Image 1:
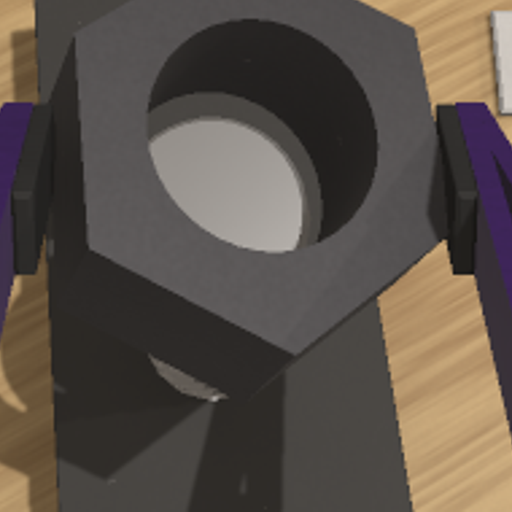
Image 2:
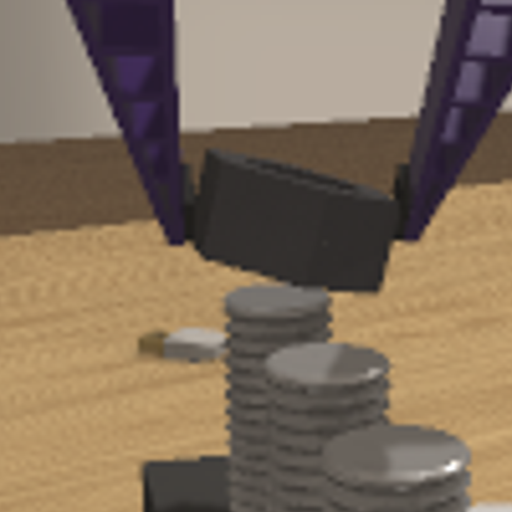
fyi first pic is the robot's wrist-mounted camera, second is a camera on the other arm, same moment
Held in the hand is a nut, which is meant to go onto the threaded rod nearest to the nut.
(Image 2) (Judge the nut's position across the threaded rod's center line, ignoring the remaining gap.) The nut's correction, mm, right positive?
-1.0 mm

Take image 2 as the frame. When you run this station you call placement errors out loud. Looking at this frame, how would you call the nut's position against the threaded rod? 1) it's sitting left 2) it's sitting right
2

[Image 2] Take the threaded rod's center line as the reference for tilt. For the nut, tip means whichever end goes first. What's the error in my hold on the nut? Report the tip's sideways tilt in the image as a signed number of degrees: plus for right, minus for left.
-14°

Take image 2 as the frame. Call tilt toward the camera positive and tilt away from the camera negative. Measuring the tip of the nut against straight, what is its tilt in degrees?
+5°

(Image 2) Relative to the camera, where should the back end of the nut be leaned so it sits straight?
Toward the camera

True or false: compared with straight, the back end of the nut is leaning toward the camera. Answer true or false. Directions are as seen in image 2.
false
